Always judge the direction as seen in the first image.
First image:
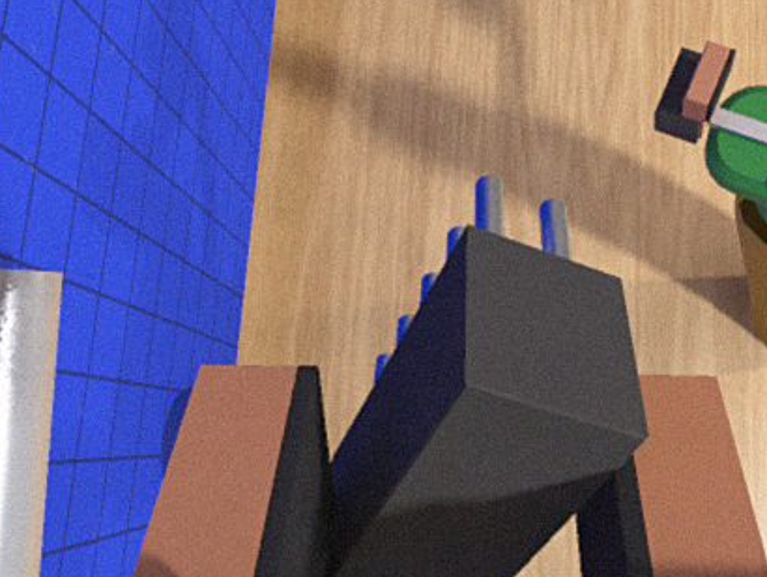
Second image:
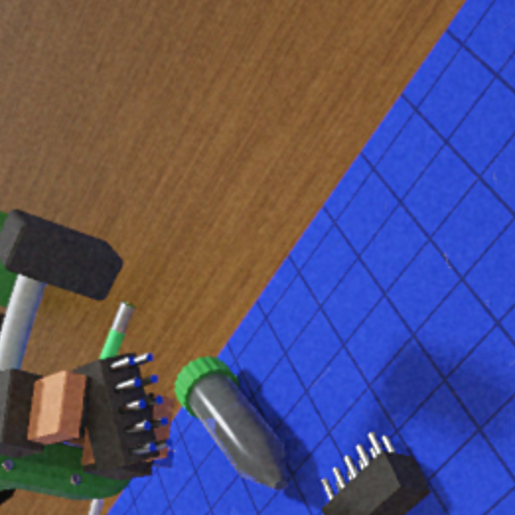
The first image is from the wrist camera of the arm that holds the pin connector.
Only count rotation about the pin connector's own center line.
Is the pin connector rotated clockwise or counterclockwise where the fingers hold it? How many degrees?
Clockwise, 23°
